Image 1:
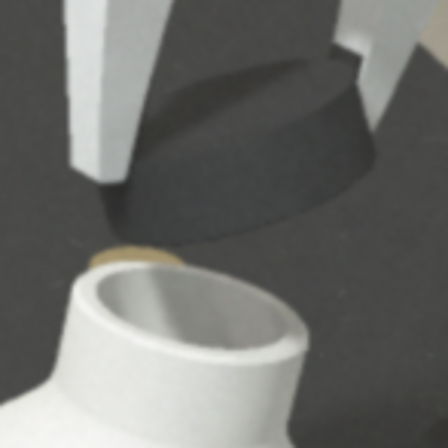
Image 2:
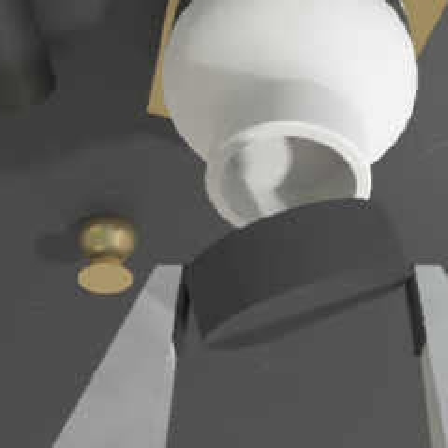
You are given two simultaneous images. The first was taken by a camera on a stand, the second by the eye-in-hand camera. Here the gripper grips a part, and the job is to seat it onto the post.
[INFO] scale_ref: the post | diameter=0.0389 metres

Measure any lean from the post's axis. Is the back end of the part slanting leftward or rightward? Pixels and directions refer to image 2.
It slants rightward.

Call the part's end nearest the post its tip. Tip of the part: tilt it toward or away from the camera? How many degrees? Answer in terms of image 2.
Away, 21°

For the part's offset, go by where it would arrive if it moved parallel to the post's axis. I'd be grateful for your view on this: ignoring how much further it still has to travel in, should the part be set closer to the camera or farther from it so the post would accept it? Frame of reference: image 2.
farther

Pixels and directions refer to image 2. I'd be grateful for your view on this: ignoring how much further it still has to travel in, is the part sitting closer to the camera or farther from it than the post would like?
closer

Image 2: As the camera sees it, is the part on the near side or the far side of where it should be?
the near side
